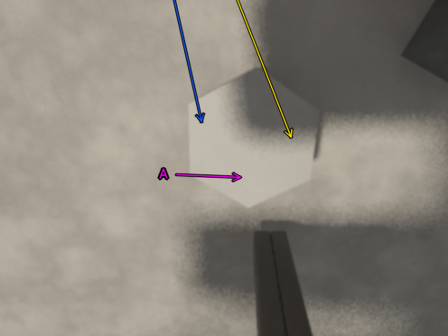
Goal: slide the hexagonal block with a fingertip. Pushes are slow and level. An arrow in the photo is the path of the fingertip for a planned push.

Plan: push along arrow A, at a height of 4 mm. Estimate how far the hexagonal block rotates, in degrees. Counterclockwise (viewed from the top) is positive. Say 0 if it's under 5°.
20
